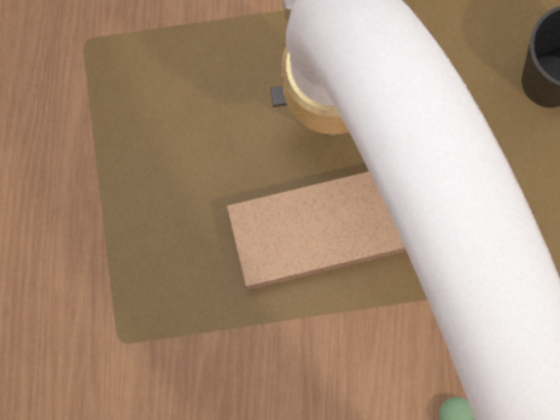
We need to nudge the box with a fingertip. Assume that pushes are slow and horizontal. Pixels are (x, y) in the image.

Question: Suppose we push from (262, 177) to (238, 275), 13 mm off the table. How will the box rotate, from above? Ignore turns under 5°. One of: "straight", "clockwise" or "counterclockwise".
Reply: counterclockwise
